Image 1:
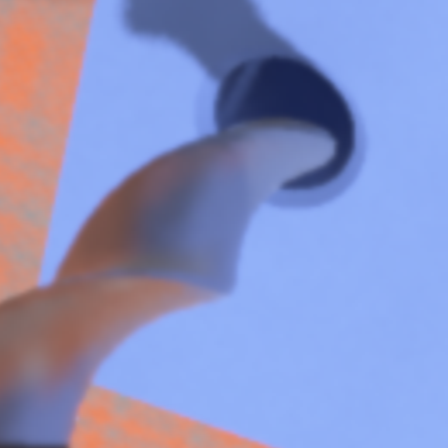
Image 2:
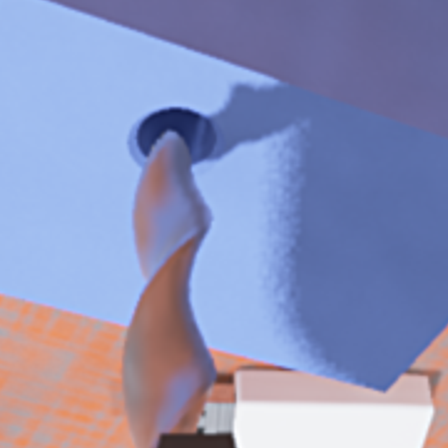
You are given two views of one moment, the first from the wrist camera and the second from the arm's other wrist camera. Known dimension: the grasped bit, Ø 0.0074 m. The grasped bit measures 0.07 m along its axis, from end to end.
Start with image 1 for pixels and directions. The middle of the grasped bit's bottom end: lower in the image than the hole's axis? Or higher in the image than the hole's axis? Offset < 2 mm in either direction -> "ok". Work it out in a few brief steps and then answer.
Leading end at x=271, y=148, hole at x=280, y=129
Gap along the axis ≈ 2.4 mm
Pushed straight in, it lands at x=284, y=132
Its miss has a component of 2.6 px down in the image
Scale that way ≈ 17.53 px/mm
Offset = 2.6 / 17.53 = 0.1 mm
Answer: ok
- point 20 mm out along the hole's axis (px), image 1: x=160, y=282
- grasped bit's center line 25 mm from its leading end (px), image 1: x=55, y=354
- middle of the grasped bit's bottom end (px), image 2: x=174, y=162
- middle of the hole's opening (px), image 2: x=176, y=144
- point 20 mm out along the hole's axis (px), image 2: x=172, y=301
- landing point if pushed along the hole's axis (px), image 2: x=174, y=145
